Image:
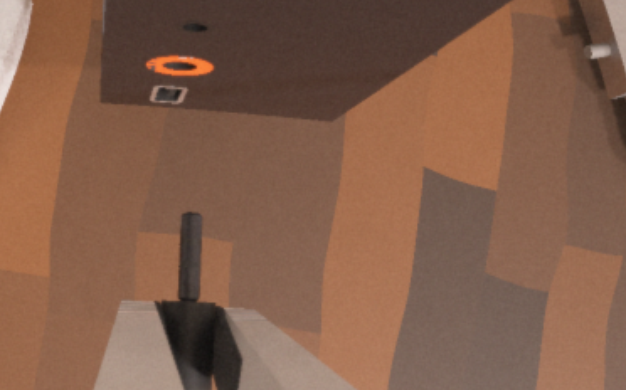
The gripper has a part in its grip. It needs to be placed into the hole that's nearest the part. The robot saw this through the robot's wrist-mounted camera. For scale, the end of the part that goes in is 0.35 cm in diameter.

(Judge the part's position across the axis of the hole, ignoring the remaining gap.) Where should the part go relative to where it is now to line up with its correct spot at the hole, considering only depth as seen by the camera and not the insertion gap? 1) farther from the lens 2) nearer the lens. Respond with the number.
2
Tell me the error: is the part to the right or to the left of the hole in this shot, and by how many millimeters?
To the right, 0.7 millimeters
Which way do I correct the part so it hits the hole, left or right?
left
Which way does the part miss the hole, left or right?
right
